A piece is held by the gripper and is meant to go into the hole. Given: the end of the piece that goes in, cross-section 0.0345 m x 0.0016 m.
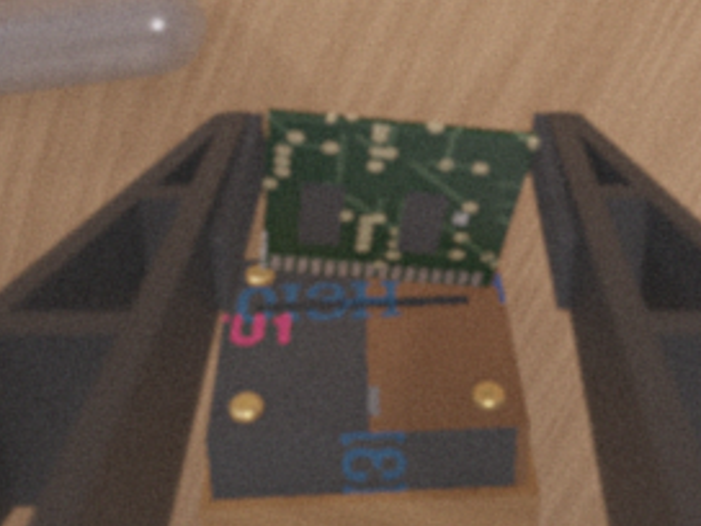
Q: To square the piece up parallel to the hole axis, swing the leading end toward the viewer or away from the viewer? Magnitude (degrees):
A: Toward, 22°
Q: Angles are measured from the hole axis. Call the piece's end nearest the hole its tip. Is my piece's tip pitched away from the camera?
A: Yes.
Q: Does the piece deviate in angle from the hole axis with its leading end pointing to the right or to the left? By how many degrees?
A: Left, 6°
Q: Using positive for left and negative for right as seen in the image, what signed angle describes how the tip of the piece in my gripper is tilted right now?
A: 6°
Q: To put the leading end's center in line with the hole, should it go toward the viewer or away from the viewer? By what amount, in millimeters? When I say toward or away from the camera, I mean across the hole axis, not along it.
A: Away, 12.7 mm
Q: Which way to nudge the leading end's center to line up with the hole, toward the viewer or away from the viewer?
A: Away
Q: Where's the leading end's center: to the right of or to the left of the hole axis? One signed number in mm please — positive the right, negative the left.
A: 2.3
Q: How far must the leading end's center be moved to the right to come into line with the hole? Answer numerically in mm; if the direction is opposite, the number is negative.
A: -2.3
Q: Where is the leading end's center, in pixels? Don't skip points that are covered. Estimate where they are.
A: (377, 274)
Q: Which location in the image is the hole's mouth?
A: (363, 303)
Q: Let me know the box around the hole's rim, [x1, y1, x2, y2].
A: [255, 294, 469, 312]
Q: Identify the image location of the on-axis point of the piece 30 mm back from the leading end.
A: (398, 155)
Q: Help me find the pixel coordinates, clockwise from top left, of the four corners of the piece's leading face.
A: (262, 260), (490, 279), (490, 288), (261, 270)
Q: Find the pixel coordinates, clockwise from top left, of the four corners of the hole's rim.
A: (256, 302), (468, 294), (469, 304), (255, 312)
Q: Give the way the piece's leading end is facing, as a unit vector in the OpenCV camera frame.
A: [-0.12, 0.67, 0.73]
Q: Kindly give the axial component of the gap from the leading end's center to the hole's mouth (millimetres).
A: 15.7 mm
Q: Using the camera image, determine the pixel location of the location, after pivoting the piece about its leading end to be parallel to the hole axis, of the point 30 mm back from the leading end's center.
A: (373, 100)
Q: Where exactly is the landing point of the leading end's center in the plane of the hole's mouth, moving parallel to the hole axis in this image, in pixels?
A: (378, 355)
